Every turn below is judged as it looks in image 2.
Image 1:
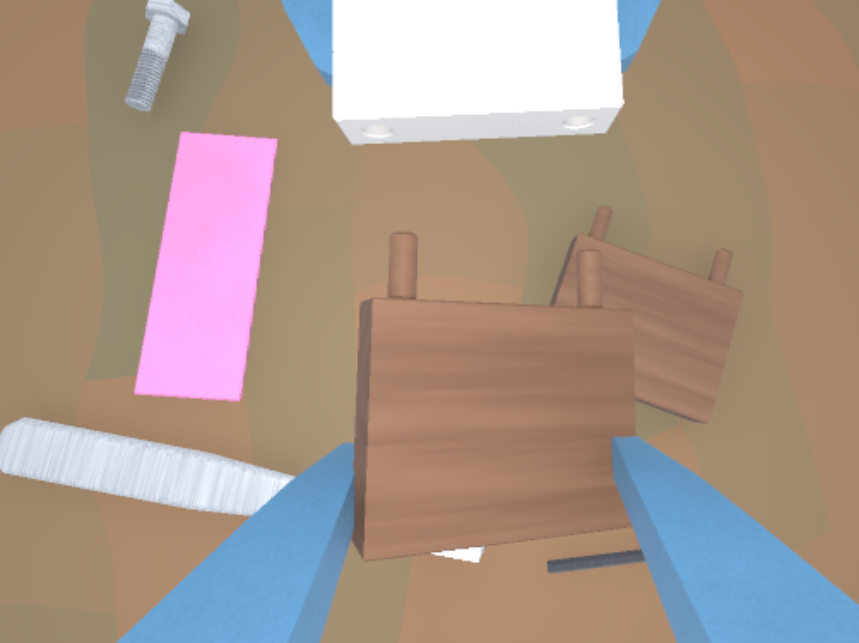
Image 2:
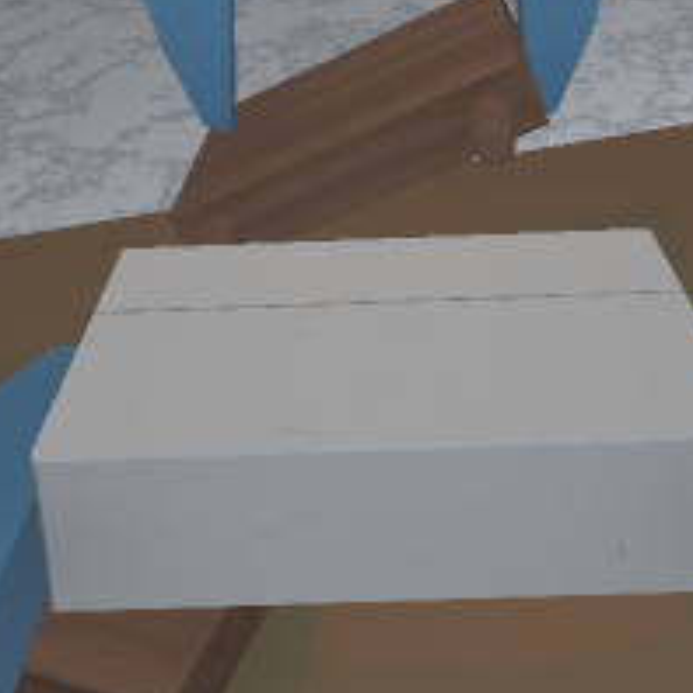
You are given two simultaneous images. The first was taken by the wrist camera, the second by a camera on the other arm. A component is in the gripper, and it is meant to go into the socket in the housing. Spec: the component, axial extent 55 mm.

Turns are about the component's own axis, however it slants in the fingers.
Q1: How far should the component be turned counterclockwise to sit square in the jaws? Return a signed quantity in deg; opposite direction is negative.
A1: -24
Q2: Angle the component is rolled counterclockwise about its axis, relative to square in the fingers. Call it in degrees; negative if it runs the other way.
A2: 24
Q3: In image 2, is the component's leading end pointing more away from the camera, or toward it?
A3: Toward
